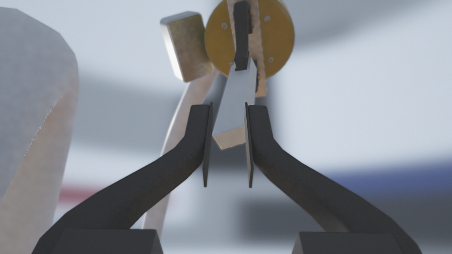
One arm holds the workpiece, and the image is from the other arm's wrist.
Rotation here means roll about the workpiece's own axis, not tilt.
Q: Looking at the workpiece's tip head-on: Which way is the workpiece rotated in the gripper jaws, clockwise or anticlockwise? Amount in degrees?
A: anticlockwise, 17°
